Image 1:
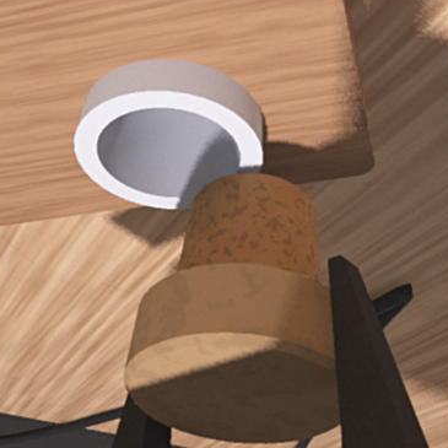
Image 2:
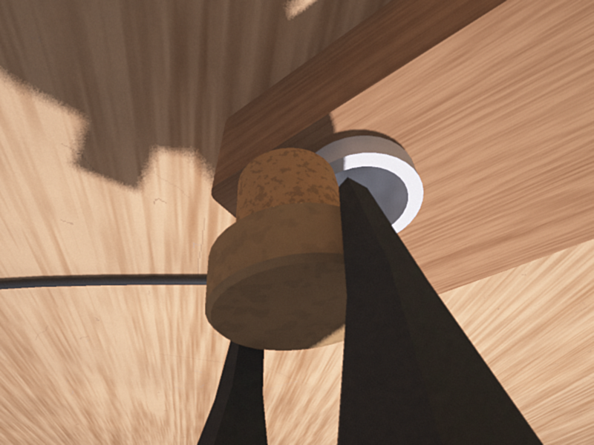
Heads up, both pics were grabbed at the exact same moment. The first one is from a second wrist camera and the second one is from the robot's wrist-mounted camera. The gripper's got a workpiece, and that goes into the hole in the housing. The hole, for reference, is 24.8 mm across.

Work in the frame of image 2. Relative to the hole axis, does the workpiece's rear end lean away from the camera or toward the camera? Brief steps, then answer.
If it were straight, the workpiece would be seen about 40° from end-on
It's seen about 44° from end-on
Its rear end leans 44 - 40 = 4° away from the camera, so its leading end points toward the camera
So: Away
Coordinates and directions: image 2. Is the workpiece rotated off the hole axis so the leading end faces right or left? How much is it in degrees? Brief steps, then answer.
Leading end at (287, 187)
30 mm back along its center line: (301, 300)
If it were straight, that would be at (289, 295)
The difference has a component of 10.0 px right
At about 5.53 px/mm, that's 10.0 / 5.53 = 1.8 mm
Its rear end leans asin(1.8 / 30) = 3° that way, so its leading end points left
So: Left, 3°
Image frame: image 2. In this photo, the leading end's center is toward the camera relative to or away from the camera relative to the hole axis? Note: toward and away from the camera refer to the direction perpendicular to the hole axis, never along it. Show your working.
Image 2: leading end at (287, 187), hole at (359, 205)
Image 1: leading end at (253, 215), hole at (169, 156)
Let g be the gap along the axis, d the offset away from image 2's camera, and s the offset to the right in image 2
s ≈ -17.0 mm
In image 2 it looks -7.9 mm out along the axis: 0.69 g + 0.72 d + 0.09 s = -7.9
In image 1 it looks 8.7 mm out along the axis: 0.79 g - 0.61 d - 0.01 s = 8.7
Solving: g = 2.3 mm, d = -11.0 mm
So: Toward
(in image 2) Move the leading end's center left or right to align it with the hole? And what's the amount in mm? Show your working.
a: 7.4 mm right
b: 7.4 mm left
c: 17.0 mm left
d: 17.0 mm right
Leading end at (287, 187), hole at (359, 205)
Gap along the axis ≈ 2.3 mm
Pushed straight in, it lands at (287, 181)
Its miss has a component of 68.6 px left
Scale that way ≈ 4.04 px/mm
Offset = 68.6 / 4.04 = 17.0 mm
So: d
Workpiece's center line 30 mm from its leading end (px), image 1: (241, 380)
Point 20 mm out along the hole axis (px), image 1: (153, 263)
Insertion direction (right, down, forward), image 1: [0.02, -0.70, 0.71]
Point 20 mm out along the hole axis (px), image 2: (373, 266)
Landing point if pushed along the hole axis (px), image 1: (253, 204)
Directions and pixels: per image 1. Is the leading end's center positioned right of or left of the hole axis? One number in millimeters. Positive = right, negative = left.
15.7
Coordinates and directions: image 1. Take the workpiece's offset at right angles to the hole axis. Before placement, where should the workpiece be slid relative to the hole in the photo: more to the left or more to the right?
It should be slid more to the left.
